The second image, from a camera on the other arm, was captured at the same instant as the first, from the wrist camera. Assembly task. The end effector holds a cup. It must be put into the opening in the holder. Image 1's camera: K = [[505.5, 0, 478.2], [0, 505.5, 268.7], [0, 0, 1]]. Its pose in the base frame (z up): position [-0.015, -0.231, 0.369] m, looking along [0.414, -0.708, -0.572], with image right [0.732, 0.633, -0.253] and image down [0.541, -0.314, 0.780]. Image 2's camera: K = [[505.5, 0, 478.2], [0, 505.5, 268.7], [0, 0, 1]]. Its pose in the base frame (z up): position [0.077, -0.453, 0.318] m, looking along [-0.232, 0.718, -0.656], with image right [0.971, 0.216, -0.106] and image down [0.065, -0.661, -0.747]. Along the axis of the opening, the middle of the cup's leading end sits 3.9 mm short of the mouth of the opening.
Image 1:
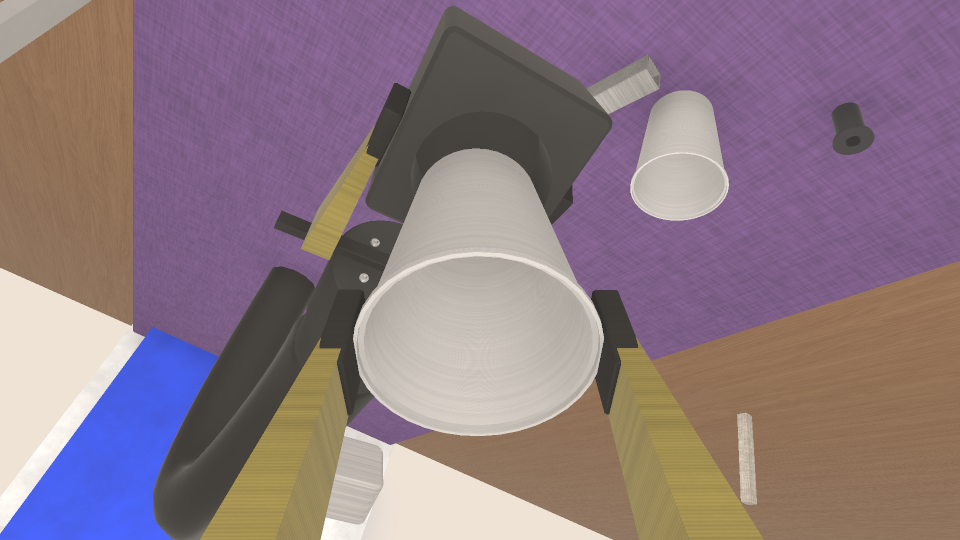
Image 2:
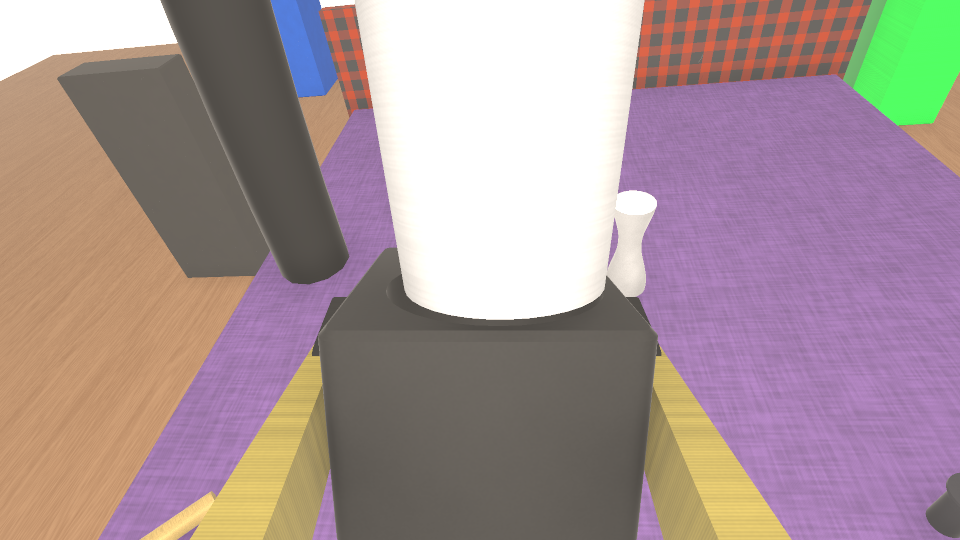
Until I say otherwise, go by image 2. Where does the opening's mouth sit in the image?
[494, 285]
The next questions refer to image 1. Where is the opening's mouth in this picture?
[481, 182]
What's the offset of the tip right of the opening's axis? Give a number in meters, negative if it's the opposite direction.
-0.003
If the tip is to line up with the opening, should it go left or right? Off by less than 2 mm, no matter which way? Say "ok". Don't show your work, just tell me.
Right
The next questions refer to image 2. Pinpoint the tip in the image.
[503, 280]
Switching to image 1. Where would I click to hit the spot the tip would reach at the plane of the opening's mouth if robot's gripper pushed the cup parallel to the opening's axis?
[475, 201]
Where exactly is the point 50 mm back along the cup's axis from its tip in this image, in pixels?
[477, 280]
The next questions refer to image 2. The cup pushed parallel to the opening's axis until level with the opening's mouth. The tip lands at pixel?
[503, 296]
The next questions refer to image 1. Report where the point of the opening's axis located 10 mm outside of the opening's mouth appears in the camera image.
[483, 193]
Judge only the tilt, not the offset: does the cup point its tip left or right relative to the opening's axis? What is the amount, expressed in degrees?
Right, 2 degrees
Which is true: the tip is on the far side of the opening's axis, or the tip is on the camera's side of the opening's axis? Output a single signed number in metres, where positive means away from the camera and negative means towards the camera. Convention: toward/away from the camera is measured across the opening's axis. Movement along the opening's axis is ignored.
0.008
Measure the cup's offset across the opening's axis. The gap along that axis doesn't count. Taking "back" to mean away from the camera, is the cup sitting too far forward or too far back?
too far back
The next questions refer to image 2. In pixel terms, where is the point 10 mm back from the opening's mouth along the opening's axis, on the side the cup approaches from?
[494, 248]
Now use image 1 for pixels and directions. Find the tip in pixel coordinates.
[476, 206]
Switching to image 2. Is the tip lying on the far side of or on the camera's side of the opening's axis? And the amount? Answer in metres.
Camera's side, 0.008 m
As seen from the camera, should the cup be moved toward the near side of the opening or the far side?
far
